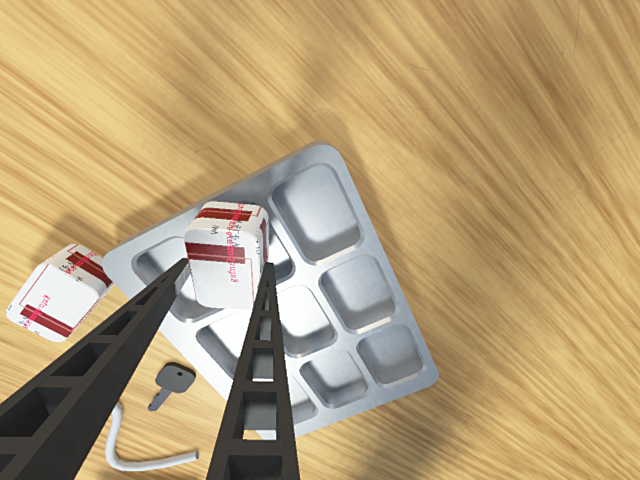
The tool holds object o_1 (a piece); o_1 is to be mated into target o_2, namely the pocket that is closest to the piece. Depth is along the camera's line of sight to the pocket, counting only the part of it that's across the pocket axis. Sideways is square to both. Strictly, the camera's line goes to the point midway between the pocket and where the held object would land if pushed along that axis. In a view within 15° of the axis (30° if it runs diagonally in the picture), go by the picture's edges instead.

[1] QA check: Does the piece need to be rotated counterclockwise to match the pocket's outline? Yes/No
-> Yes

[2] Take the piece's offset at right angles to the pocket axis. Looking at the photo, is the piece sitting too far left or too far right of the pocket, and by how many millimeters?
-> Too far left, 6.9 mm

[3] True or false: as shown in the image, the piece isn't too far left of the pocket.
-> False

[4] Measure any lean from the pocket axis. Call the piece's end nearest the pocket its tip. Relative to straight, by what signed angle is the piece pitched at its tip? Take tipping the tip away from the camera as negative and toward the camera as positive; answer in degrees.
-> +11°

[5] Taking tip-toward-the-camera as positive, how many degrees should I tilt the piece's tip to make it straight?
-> -11 degrees

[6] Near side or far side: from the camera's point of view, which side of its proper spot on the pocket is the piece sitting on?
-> Near side

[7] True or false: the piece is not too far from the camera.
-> True
